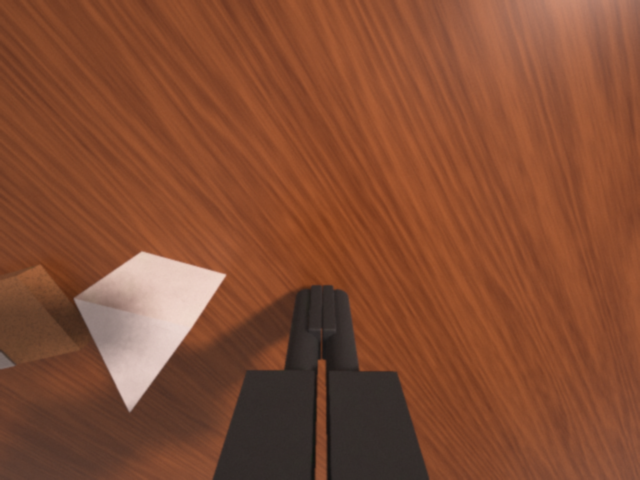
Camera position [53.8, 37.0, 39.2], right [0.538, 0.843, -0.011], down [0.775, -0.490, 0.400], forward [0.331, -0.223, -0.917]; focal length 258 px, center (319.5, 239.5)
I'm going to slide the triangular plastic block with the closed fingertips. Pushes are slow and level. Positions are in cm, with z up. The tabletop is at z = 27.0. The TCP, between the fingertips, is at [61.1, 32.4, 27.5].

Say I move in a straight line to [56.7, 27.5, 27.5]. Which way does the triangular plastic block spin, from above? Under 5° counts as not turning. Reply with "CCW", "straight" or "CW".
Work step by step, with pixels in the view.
The push goes from [322, 298] to [202, 280].
In the view, it goes mostly left.
The center of mass is at [160, 318]. Projected to the push's height, it's at [176, 299].
The push's line passes above the center of mass.
Pushing left, above the center of mass, turns it counterclockwise.
Answer: CCW

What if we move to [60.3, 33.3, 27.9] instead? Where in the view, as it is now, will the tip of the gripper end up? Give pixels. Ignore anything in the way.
[328, 285]

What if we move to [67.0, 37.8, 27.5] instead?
[454, 328]

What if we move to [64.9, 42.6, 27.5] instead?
[530, 262]

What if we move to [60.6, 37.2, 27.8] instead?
[398, 252]

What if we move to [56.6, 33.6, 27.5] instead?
[293, 221]
